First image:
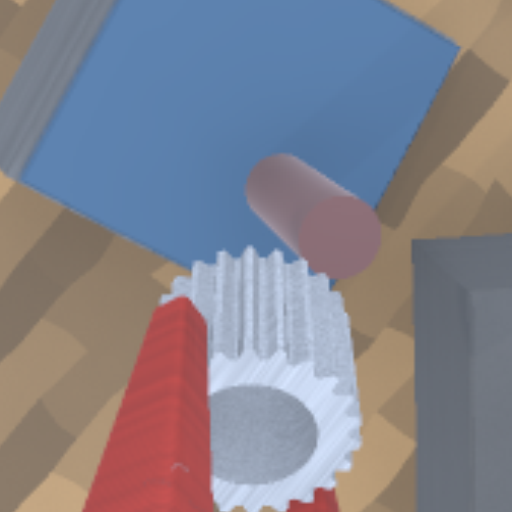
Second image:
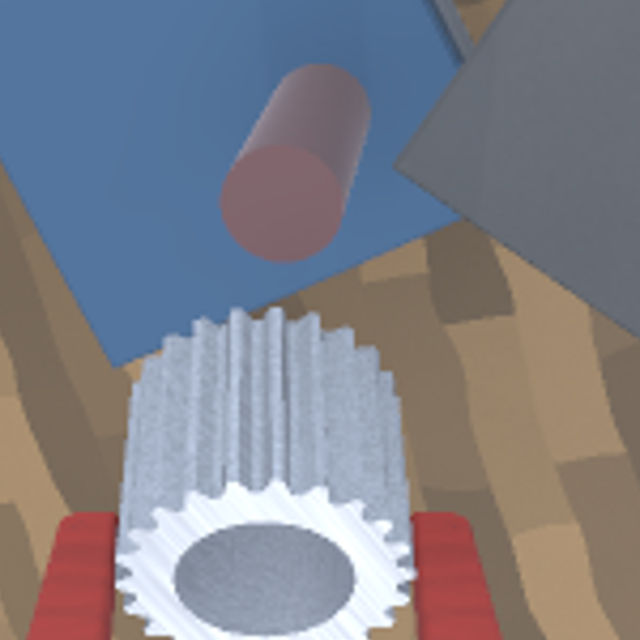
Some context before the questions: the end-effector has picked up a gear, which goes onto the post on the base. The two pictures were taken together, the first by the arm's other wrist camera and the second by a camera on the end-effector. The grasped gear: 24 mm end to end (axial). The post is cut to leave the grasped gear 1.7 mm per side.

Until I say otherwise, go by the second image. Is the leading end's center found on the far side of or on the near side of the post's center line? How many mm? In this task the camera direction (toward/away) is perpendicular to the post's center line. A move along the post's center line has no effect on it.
far side, 17.8 mm

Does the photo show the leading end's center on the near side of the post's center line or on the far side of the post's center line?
far side

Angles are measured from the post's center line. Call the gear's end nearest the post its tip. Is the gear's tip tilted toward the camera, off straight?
Yes.

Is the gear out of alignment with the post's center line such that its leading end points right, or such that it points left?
left

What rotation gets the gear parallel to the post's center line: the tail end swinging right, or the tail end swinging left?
left
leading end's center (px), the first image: (251, 330)
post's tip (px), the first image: (340, 237)
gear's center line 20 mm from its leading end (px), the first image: (251, 418)
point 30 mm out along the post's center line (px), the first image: (406, 290)
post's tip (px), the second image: (281, 204)
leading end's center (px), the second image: (264, 408)
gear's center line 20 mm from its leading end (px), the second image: (264, 553)
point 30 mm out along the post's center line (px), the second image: (238, 304)
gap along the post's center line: 10.7 mm
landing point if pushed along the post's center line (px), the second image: (277, 367)
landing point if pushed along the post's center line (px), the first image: (237, 308)

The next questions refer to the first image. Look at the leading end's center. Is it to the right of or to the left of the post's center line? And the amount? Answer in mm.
left, 15.8 mm

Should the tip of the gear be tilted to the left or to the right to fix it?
The tip should be tilted to the left.

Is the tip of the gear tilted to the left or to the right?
The tip is tilted to the right.
